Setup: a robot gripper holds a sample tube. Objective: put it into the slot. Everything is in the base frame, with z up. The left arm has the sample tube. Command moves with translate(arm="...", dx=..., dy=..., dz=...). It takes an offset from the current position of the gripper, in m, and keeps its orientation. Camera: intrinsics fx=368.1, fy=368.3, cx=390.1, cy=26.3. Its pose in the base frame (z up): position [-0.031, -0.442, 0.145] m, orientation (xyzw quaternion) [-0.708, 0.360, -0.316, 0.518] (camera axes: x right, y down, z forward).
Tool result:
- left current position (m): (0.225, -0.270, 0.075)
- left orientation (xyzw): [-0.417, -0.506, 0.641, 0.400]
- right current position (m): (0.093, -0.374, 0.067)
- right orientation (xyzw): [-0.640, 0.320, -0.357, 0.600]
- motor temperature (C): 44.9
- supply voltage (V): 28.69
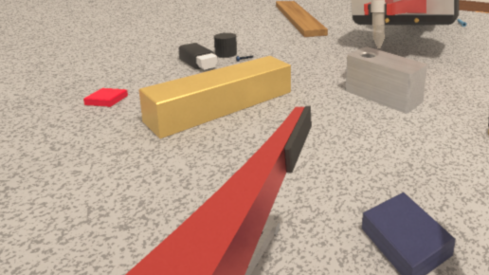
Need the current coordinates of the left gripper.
(0.225, -0.270, 0.075)
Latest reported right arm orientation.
[-0.640, 0.320, -0.357, 0.600]
